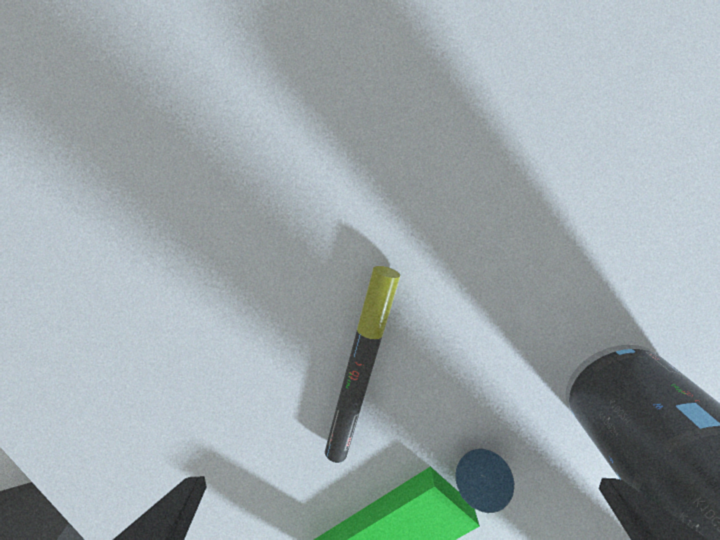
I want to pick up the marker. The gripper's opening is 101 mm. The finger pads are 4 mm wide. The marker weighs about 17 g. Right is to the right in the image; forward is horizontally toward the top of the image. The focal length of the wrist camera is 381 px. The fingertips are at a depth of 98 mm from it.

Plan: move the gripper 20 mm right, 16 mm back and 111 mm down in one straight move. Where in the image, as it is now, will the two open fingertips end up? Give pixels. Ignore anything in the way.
(325, 323) and (511, 324)

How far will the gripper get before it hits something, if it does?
All the way
